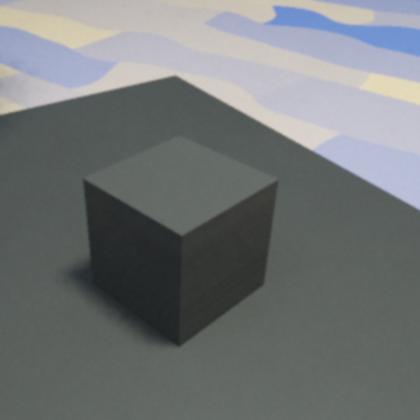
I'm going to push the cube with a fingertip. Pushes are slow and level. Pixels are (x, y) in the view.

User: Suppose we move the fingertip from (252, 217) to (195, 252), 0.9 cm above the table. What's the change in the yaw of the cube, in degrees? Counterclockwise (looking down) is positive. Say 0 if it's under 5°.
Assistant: 0
